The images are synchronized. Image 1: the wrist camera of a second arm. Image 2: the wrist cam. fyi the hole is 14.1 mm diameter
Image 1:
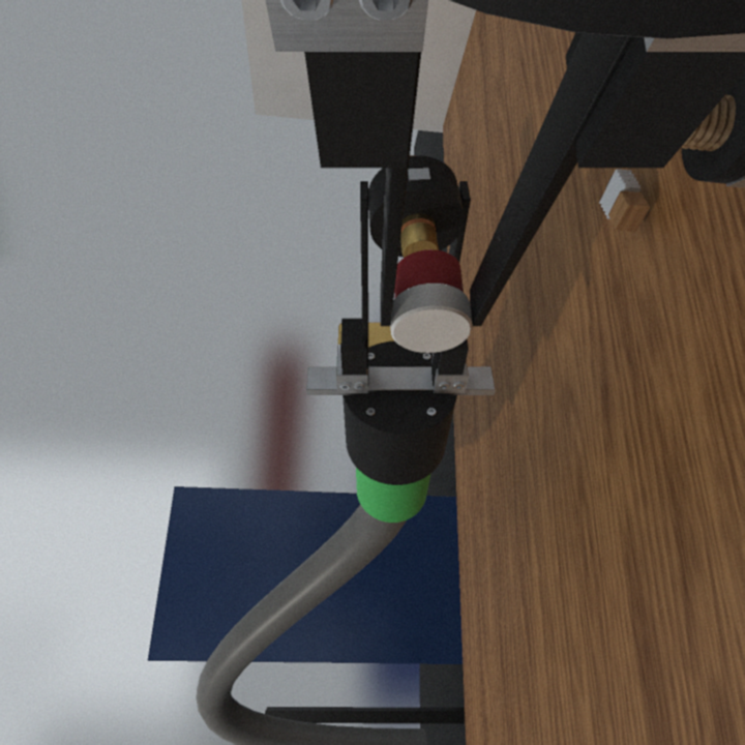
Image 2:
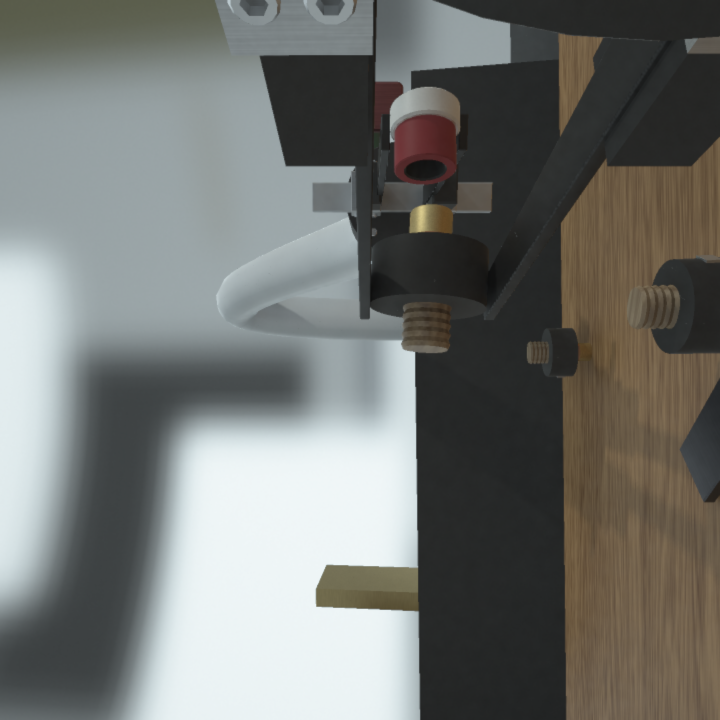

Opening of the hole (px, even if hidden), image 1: (427, 271)
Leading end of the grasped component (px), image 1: (420, 252)
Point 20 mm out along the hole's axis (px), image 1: (424, 227)
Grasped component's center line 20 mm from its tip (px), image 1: (415, 213)
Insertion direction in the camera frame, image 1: [0.00, 0.87, -0.50]
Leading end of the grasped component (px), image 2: (431, 212)
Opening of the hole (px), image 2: (425, 170)
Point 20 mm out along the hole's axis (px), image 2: (425, 224)
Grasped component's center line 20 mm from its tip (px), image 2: (428, 273)
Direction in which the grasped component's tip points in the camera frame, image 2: [0.06, -0.99, 0.11]
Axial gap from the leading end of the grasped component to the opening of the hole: 22.7 mm
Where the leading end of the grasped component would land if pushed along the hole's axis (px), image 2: (430, 146)
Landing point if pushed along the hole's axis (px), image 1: (423, 301)
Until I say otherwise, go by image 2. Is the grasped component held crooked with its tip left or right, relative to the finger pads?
Right
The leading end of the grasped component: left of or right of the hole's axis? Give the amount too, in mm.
Right, 2.0 mm
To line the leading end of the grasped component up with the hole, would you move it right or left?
Left
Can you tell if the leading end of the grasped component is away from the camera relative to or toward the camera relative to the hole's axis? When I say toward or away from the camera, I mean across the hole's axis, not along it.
Toward
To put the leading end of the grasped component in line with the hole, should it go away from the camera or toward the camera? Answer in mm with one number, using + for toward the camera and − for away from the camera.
-15.5
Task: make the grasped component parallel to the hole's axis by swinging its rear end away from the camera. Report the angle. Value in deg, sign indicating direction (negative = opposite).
-1
